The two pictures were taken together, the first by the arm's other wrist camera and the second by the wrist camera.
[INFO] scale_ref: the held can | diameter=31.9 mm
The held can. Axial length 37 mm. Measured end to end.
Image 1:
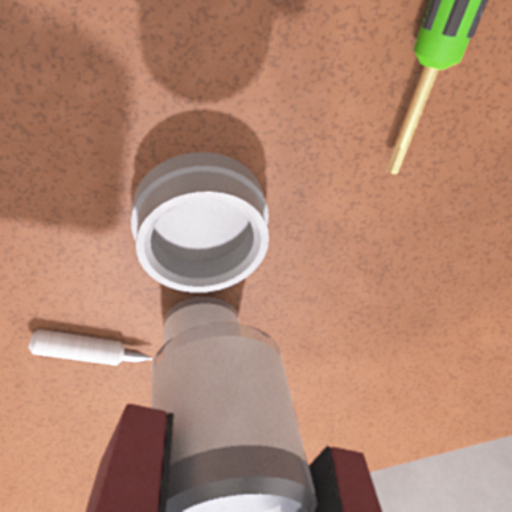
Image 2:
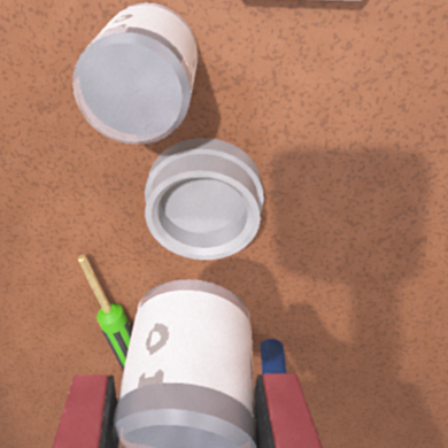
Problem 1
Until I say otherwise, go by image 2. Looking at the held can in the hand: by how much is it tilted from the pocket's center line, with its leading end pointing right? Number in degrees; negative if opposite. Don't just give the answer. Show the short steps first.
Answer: Leading end at (193, 313)
30 mm back along its center line: (184, 423)
If it were straight, that would be at (184, 423)
The difference has a component of 0.2 px left
At about 4.42 px/mm, that's 0.2 / 4.42 = 0.0 mm
Its rear end leans asin(0.0 / 30) = 0° that way
Answer: 0

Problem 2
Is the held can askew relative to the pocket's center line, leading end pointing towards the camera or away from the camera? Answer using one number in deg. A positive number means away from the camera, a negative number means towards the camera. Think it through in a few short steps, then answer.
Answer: If it were straight, the held can would be seen about 52° from end-on
It's seen about 52° from end-on
Its rear end leans 52 - 52 = 0°
Answer: 0
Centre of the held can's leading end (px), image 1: (216, 358)
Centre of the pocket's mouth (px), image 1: (203, 245)
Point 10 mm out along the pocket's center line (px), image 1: (205, 267)
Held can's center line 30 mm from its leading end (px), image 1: (231, 488)
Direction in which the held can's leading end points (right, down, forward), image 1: [-0.11, -0.58, 0.81]
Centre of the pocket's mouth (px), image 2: (201, 218)
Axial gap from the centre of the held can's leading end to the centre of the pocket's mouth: 42.1 mm
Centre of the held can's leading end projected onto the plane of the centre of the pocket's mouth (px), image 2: (201, 218)
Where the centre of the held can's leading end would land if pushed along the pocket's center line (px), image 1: (203, 245)
